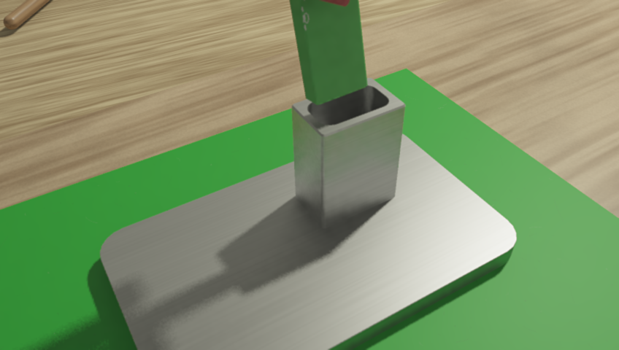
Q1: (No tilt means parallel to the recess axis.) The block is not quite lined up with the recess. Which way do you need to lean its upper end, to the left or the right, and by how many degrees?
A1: To the right, 8.3°
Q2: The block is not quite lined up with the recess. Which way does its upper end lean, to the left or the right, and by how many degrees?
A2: To the left, 8.3°
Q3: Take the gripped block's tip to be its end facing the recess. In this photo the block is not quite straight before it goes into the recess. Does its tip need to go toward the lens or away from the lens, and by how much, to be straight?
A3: Away from the lens, 9.9°
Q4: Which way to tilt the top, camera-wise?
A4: Toward the camera.
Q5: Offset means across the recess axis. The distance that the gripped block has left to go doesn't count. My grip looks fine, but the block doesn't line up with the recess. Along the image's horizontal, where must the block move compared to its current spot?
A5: To the right of it.
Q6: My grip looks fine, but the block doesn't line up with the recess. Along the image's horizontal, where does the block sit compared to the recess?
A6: To the left of it.
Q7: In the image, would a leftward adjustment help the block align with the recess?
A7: No
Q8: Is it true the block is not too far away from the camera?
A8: Yes
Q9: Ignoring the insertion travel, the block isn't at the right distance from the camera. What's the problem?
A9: It's too close to the camera.
